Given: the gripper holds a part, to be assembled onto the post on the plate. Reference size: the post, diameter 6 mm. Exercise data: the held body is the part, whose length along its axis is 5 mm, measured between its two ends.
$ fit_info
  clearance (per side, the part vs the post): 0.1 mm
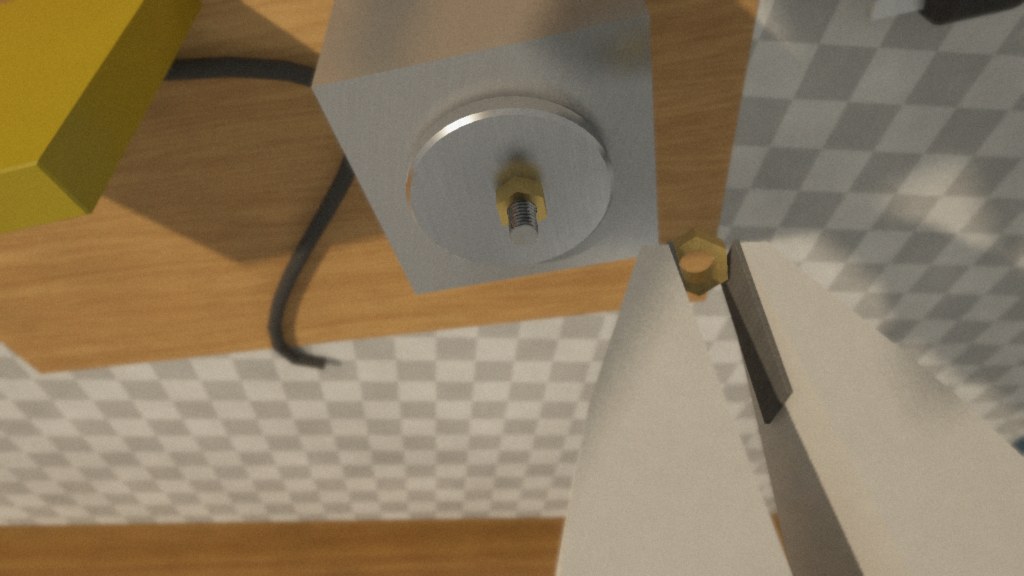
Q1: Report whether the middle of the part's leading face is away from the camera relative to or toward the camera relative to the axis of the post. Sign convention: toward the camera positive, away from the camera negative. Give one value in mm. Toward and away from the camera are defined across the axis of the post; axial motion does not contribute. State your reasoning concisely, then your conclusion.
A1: Leading end at (695, 256), post at (524, 236)
Gap along the axis ≈ 13.9 mm
Pushed straight on, it lands at (678, 203)
Its miss has a component of 0.7 px toward the camera
Scale that way ≈ 3.63 px/mm
Offset = 0.7 / 3.63 = 0.2 mm
=> 0.2

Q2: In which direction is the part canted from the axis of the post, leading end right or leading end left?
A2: right

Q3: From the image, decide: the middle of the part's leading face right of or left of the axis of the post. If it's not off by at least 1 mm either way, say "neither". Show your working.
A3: Leading end at (695, 256), post at (524, 236)
Gap along the axis ≈ 13.9 mm
Pushed straight on, it lands at (678, 203)
Its miss has a component of 157.8 px right
Scale that way ≈ 5.18 px/mm
Offset = 157.8 / 5.18 = 30.5 mm
=> right

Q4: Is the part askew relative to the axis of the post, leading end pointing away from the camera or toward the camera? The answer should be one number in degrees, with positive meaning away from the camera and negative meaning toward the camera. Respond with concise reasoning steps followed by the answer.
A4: If it were straight, the part would be seen about 50° from end-on
It's seen about 22° from end-on
Its back end leans 50 - 22 = 28° toward the camera, so its leading end points away from the camera
=> 28
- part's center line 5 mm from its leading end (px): (697, 266)
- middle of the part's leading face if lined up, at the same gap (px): (528, 289)
